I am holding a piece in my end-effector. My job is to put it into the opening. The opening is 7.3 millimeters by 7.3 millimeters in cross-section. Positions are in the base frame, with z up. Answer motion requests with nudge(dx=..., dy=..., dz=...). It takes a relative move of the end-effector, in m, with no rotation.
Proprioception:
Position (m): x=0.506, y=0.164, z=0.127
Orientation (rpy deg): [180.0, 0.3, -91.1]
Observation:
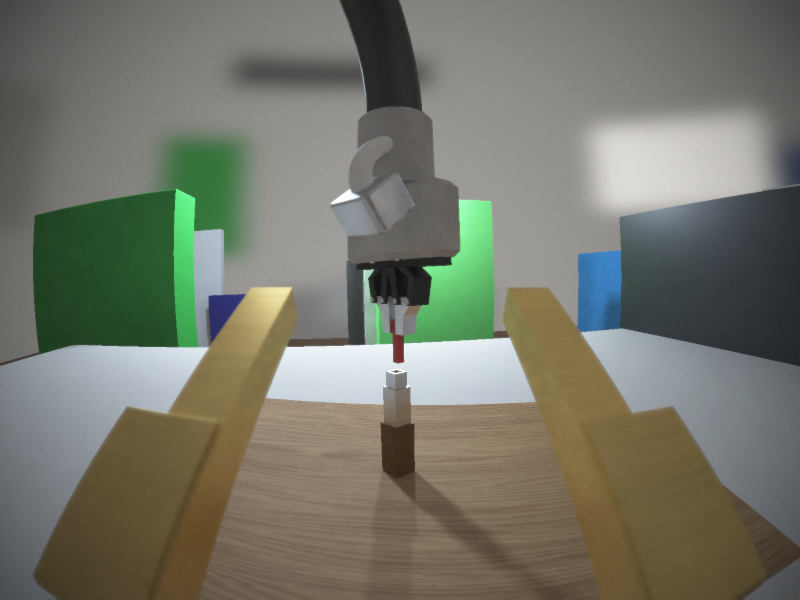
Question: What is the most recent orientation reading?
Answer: [180.0, 0.3, -91.1]
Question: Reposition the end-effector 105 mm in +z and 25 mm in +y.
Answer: nudge(dx=0.000, dy=0.025, dz=0.105)
